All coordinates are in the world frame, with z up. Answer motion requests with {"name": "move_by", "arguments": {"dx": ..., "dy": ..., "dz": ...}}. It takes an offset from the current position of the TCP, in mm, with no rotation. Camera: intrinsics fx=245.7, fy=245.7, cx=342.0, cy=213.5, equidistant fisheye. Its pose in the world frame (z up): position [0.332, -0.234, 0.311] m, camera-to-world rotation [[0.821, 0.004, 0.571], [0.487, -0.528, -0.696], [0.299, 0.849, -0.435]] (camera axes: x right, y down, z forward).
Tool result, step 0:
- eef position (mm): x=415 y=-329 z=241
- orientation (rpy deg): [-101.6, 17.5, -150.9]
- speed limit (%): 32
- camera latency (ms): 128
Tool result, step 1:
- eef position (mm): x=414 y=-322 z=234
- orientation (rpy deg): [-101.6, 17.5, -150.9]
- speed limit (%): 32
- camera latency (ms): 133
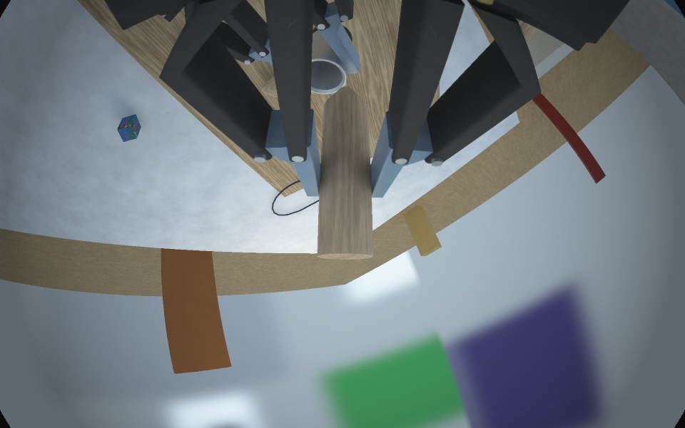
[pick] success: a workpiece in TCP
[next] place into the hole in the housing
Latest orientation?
[-101.6, 17.5, -150.9]
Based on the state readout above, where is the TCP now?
x=414 y=-322 z=234
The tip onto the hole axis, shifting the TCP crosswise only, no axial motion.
{"name": "move_by", "arguments": {"dx": -16, "dy": -7, "dz": -7}}
